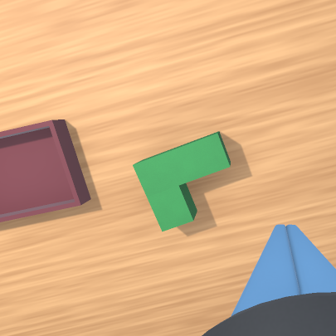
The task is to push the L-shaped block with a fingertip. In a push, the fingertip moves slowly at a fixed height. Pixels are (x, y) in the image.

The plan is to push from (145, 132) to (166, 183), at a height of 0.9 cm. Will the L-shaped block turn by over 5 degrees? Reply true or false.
true
